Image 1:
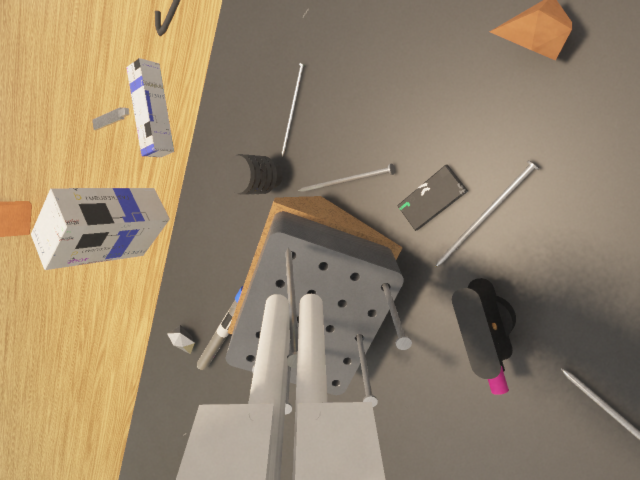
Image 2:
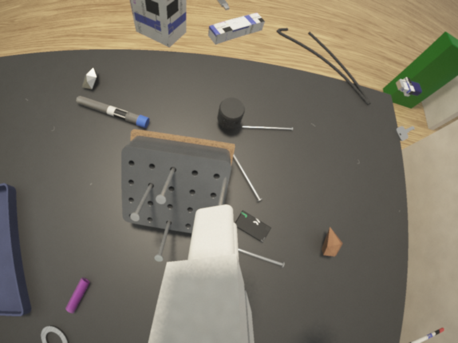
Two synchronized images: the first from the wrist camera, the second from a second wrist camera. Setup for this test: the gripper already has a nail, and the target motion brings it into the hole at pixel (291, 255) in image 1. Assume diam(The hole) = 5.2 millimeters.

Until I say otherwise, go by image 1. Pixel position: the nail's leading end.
[288, 247]
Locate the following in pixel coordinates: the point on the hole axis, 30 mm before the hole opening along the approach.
[288, 284]
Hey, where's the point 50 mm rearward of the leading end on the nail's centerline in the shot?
[292, 315]
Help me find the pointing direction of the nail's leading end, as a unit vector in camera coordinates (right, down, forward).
[-0.09, -0.52, 0.85]
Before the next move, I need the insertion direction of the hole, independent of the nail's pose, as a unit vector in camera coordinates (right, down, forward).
[-0.01, -0.41, 0.91]
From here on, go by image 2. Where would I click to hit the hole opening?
[216, 176]
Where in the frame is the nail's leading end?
[225, 177]
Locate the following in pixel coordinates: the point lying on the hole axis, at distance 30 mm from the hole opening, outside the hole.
[215, 194]
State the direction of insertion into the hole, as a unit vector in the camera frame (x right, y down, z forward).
[-0.02, -0.41, 0.91]
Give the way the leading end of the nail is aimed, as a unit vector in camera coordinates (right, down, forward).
[0.09, -0.51, 0.86]
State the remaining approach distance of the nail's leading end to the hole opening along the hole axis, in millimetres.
7 mm
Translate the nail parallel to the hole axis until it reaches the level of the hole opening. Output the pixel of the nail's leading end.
[225, 173]
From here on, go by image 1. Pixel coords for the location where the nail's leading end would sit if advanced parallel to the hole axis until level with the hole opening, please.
[289, 242]
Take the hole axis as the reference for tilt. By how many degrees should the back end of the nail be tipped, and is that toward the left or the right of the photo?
6°, toward the left.
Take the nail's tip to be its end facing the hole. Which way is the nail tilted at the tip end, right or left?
Left
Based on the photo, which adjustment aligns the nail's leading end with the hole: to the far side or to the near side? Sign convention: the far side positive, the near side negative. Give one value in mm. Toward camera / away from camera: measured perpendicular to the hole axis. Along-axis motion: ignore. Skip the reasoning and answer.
8
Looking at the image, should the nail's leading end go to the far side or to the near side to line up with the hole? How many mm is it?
far side, 8 mm
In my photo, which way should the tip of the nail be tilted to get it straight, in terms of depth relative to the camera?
Away from the camera
